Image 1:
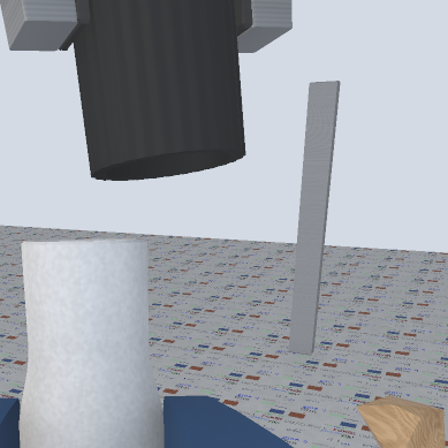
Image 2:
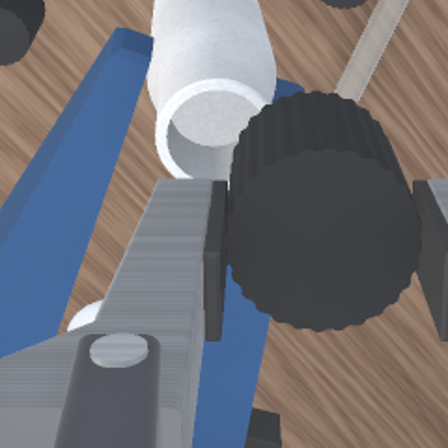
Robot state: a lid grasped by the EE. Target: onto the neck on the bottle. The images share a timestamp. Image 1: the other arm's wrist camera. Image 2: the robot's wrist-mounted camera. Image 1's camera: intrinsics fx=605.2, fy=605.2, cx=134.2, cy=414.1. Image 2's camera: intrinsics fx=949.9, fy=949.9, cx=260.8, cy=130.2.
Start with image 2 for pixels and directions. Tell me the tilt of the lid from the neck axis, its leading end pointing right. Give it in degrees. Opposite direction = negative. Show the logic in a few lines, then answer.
Leading end at (312, 169)
20 mm back along its center line: (320, 220)
If it were straight, that would be at (331, 233)
The difference has a component of 9.1 px left
At about 7.8 px/mm, that's 9.1 / 7.8 = 1.2 mm
Its tail end leans asin(1.2 / 20) = 3° that way, so its leading end points right
Answer: 3

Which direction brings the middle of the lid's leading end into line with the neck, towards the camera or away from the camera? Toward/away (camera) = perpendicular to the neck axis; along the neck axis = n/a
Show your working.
Image 2: leading end at (312, 169), neck at (217, 137)
Image 1: leading end at (167, 166), neck at (84, 240)
Let g be the gap along the axis, d the offset away from image 2's camera, and s the offset to the right in image 2
s ≈ 13.3 mm
In image 2 it looks 5.9 mm out along the axis: 0.38 g + 0.92 d - 0.11 s = 5.9
In image 1 it looks 10.8 mm out along the axis: 1.0 g - 0.01 d + 0.01 s = 10.8
Solving: g = 10.7 mm, d = 3.6 mm
Answer: Towards

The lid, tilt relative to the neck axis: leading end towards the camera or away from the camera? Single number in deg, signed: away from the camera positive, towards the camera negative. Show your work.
Leading end at (312, 169)
20 mm back along its center line: (320, 220)
If it were straight, that would be at (331, 233)
The difference has a component of 14.2 px towards the camera
At about 6.87 px/mm, that's 14.2 / 6.87 = 2.1 mm
Its tail end leans asin(2.1 / 20) = 6° that way, so its leading end points away from the camera
Answer: 6
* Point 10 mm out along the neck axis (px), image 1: (82, 170)
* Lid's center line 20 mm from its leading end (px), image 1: (152, 22)
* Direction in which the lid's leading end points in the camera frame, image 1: [0.12, 0.96, 0.24]
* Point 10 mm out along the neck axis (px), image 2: (219, 163)
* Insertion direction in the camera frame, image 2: [-0.08, -0.38, 0.92]
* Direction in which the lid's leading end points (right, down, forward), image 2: [0.00, -0.29, 0.96]
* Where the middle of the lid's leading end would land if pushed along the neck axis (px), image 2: (303, 141)
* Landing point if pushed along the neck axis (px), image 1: (167, 238)
